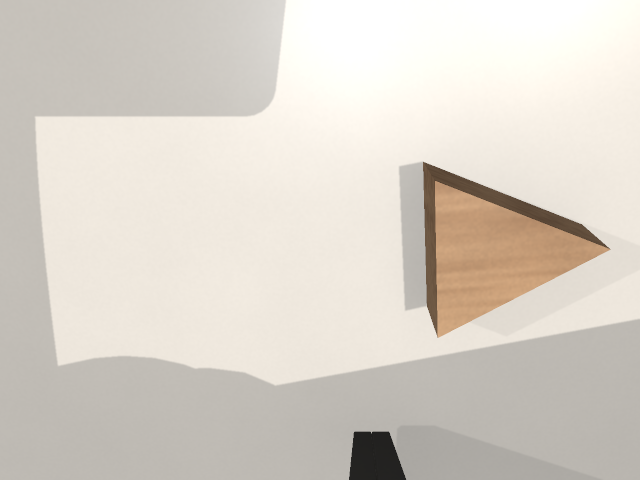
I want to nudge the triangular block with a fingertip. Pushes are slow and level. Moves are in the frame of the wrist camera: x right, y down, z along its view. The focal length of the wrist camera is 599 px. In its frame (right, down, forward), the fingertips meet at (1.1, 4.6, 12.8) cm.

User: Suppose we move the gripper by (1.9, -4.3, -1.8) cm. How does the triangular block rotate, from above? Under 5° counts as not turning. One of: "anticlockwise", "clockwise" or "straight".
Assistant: clockwise
